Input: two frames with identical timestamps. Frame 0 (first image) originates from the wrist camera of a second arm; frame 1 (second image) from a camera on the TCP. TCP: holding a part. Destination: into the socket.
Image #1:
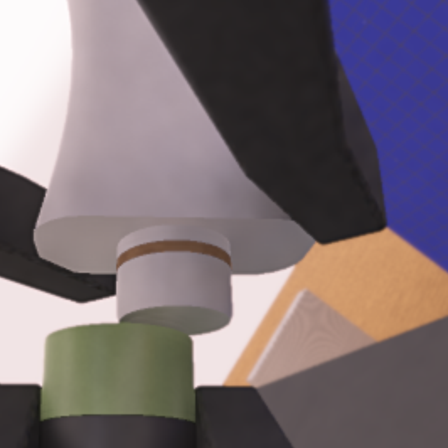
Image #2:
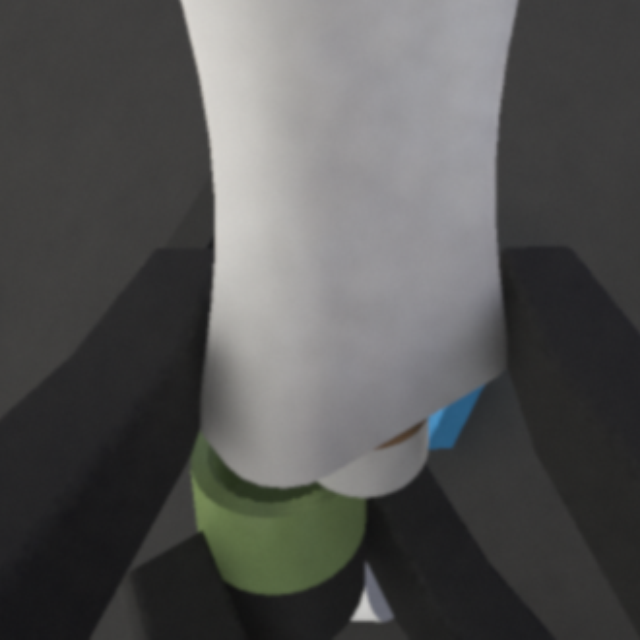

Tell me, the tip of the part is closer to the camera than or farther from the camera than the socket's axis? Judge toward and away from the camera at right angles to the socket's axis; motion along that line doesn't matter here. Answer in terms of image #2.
Closer
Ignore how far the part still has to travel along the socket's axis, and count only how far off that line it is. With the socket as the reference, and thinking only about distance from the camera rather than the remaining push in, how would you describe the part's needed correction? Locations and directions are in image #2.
Further from the camera
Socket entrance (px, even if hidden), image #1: [119, 343]
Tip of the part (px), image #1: [174, 322]
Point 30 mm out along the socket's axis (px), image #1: [121, 174]
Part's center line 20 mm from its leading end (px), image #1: [172, 198]
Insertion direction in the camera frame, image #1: [-0.01, 0.95, -0.31]
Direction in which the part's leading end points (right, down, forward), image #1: [-0.01, 0.95, -0.31]
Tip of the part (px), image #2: [363, 448]
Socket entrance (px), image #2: [279, 446]
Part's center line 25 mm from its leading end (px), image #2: [363, 281]
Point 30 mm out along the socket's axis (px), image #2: [267, 245]
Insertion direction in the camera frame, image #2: [0.00, 0.94, 0.34]
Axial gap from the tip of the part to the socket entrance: 1 mm
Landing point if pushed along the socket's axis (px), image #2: [363, 455]
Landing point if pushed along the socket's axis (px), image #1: [174, 329]
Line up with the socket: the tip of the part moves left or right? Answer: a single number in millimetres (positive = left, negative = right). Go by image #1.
8
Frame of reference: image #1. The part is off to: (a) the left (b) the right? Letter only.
b
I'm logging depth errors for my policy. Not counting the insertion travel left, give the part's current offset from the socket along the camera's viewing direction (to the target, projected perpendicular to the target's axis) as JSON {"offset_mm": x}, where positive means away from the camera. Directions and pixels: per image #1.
{"offset_mm": -8}
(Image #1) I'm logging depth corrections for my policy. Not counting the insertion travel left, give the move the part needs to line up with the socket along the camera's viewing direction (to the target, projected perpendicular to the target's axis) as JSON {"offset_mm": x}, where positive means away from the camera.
{"offset_mm": 8}
